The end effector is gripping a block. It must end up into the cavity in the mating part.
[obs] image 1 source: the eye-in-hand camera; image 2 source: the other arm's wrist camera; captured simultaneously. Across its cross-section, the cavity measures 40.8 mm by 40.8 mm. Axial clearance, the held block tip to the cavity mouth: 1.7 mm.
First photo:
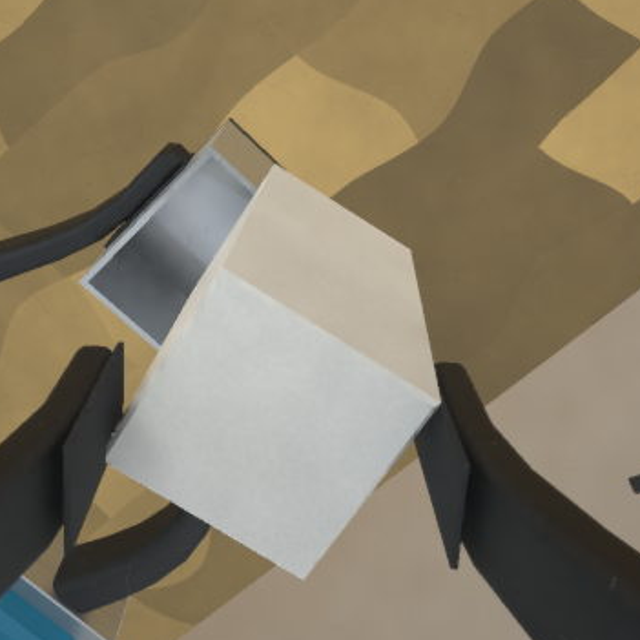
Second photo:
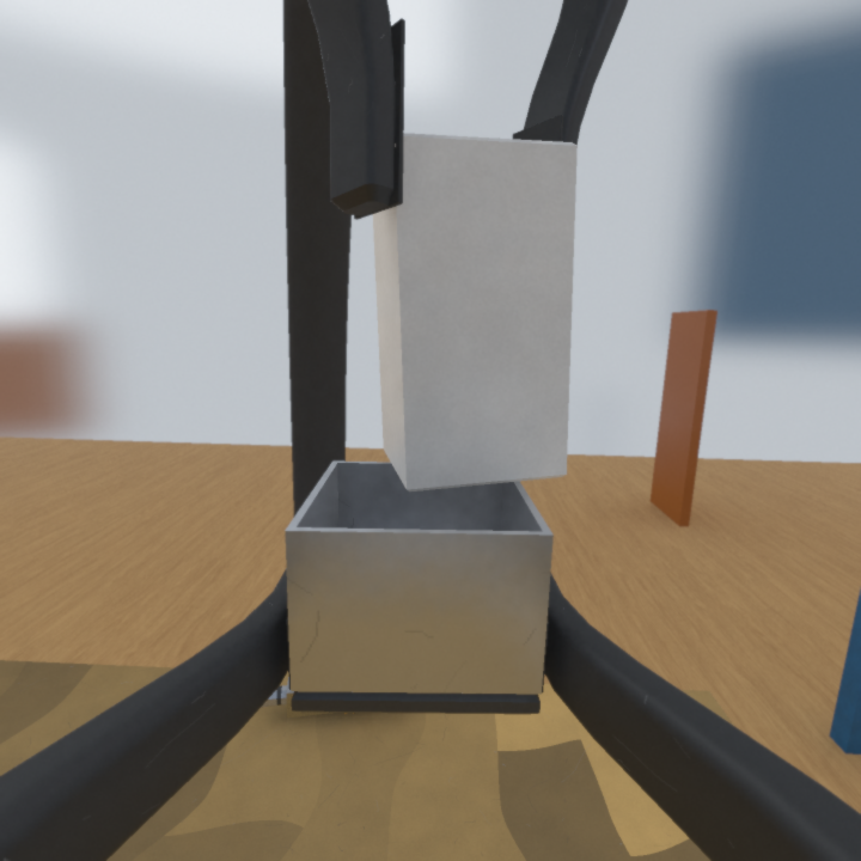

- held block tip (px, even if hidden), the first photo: (300, 269)
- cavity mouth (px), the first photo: (216, 282)
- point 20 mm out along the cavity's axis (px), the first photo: (202, 322)
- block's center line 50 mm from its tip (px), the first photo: (275, 381)
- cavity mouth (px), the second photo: (420, 490)
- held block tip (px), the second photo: (465, 463)
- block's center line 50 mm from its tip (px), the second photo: (462, 239)
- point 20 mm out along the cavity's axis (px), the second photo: (422, 393)
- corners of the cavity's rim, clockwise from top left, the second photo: (337, 462), (504, 465), (542, 531), (296, 527)
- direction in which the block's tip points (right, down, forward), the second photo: [0.02, 0.98, 0.21]
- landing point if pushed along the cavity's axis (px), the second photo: (464, 470)
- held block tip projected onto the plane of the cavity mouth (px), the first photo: (300, 266)

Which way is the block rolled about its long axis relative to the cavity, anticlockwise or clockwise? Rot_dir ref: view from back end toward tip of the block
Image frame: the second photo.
anticlockwise

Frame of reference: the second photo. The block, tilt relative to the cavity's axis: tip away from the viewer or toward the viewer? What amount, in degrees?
away, 1°

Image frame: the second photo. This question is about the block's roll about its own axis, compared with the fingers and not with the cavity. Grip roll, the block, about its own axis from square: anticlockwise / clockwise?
clockwise

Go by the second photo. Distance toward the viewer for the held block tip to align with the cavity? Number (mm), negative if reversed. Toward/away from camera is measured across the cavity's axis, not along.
16.3

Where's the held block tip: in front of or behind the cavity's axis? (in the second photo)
behind

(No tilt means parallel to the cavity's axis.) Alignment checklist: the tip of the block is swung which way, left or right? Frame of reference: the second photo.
right

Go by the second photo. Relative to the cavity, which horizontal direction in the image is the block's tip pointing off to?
Right

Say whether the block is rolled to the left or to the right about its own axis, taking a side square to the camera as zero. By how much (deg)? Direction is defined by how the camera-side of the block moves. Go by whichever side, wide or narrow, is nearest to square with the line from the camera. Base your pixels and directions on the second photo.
right, 17°
